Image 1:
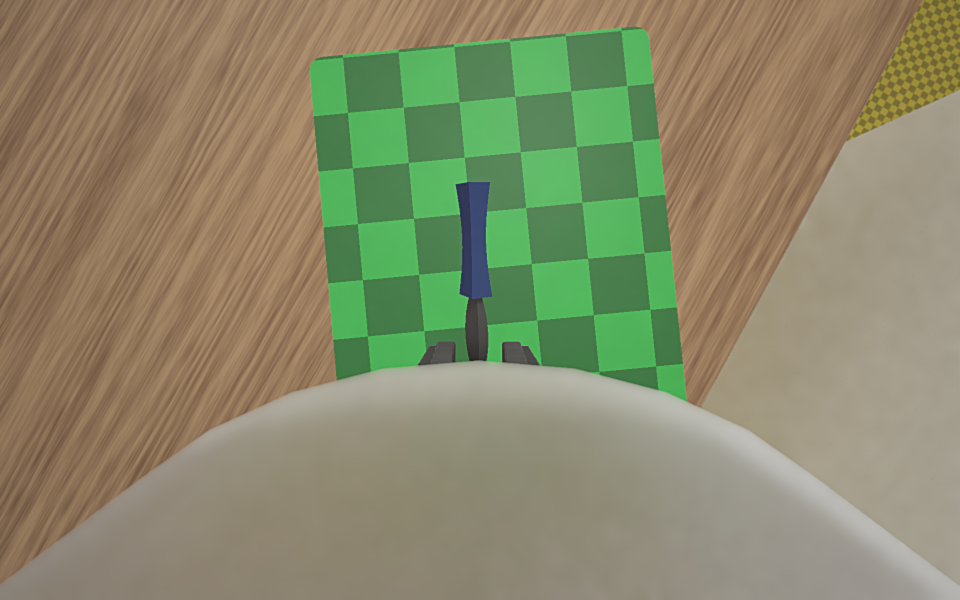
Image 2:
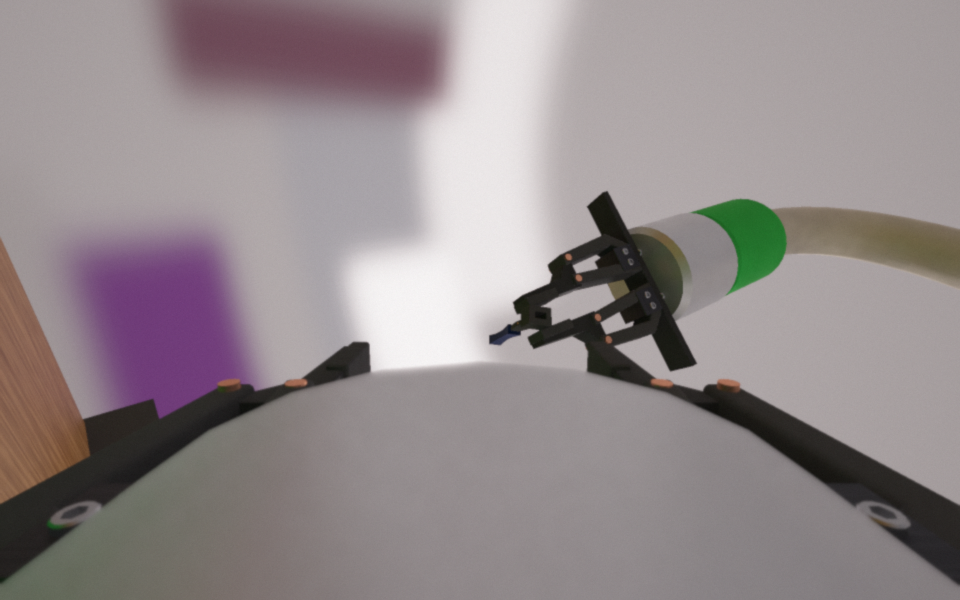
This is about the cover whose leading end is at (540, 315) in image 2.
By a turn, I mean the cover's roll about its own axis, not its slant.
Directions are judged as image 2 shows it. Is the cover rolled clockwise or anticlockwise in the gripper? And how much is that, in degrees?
Clockwise, 26.0°
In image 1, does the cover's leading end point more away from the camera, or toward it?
Away
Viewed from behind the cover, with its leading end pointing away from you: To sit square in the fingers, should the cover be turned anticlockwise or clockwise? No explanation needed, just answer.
Clockwise
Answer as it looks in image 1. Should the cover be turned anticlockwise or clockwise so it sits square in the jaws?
Clockwise
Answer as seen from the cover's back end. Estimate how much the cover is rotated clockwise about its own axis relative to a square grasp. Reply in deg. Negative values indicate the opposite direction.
-26.0
